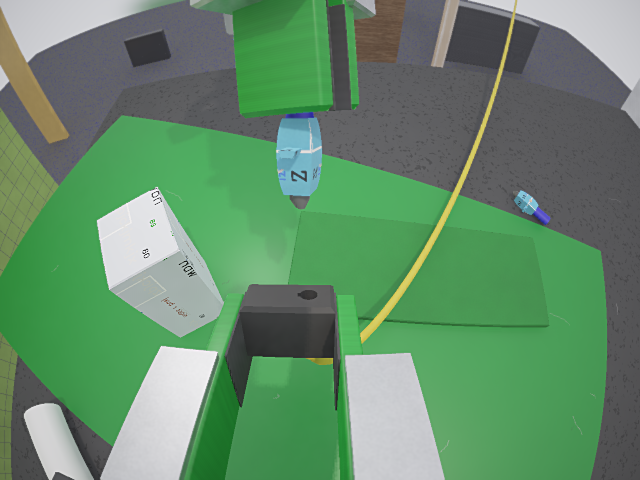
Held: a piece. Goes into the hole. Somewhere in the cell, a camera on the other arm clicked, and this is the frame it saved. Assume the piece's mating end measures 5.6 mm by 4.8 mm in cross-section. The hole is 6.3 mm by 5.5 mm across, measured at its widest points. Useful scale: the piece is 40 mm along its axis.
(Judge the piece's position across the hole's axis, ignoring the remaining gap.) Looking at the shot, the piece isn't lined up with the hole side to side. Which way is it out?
Left
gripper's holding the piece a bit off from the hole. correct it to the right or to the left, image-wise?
to the right
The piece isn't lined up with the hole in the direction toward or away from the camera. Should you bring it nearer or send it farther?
Nearer
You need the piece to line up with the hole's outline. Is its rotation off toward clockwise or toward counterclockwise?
It's off toward clockwise.
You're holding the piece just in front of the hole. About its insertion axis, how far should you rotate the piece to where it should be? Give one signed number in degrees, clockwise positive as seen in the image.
-14°
